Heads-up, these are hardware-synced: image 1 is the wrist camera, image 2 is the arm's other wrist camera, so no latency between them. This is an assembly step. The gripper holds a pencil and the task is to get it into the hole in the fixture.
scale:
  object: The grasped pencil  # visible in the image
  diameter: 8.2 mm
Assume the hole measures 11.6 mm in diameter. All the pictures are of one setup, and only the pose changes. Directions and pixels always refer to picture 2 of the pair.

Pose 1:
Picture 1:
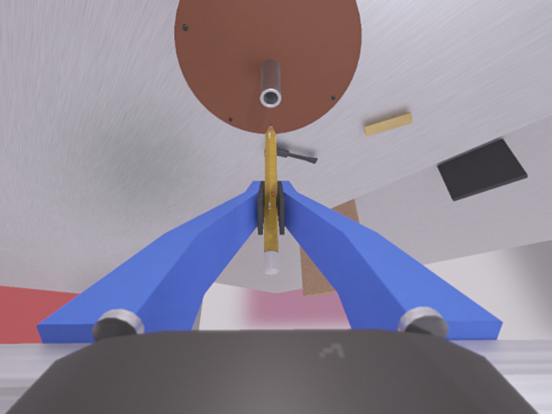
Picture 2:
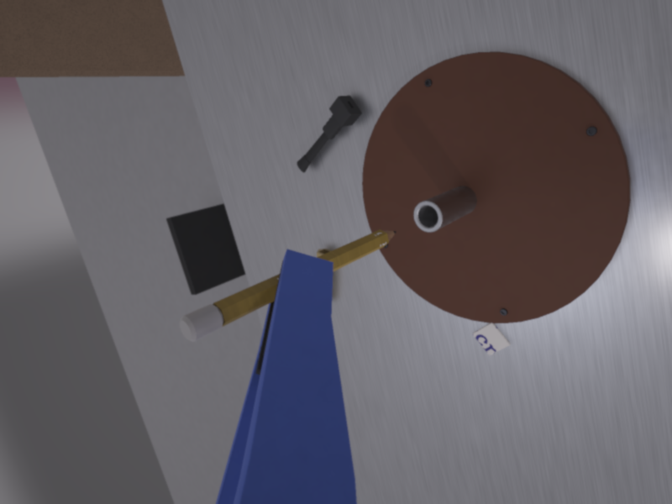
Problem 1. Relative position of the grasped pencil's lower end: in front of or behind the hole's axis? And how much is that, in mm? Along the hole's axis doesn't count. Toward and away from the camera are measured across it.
0.0 mm

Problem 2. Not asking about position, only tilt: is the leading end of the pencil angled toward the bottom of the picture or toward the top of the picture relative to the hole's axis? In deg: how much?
0 deg

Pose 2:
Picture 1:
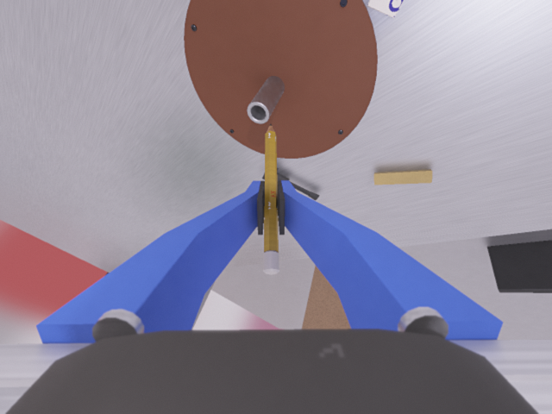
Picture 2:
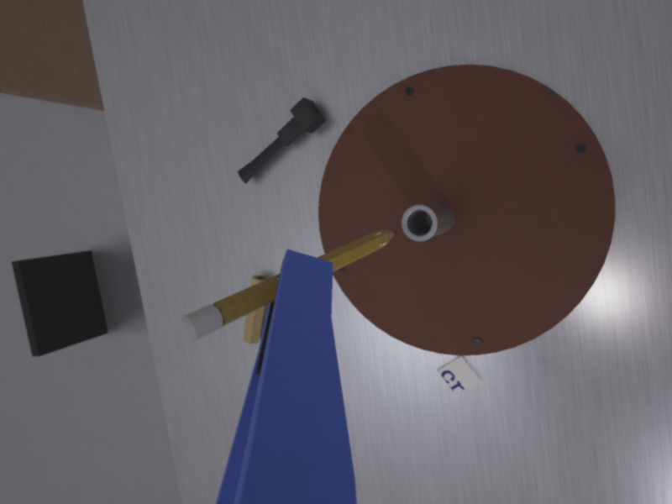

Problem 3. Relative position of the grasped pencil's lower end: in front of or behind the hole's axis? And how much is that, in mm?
11.8 mm behind

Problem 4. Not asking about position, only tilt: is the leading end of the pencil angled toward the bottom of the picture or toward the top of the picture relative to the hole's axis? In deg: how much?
5 deg up
